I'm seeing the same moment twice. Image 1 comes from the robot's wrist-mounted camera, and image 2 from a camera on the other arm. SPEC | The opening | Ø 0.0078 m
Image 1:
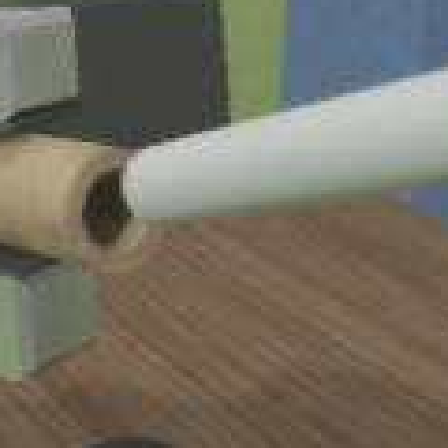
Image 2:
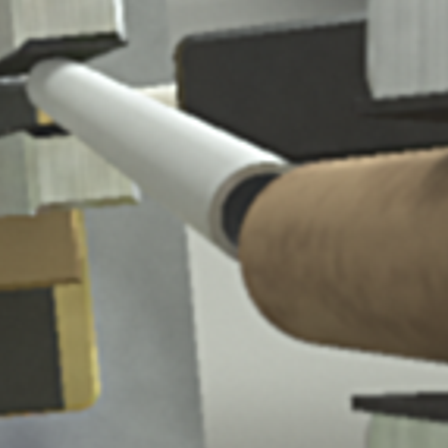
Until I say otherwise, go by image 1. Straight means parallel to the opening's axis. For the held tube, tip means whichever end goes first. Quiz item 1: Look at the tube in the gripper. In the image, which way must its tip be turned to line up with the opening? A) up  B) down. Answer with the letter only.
A
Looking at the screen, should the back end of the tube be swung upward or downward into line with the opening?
downward
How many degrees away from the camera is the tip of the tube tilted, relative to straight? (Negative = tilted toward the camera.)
13°
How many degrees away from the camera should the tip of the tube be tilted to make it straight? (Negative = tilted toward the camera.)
-13°
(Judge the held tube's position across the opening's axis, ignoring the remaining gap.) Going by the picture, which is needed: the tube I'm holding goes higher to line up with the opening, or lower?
lower
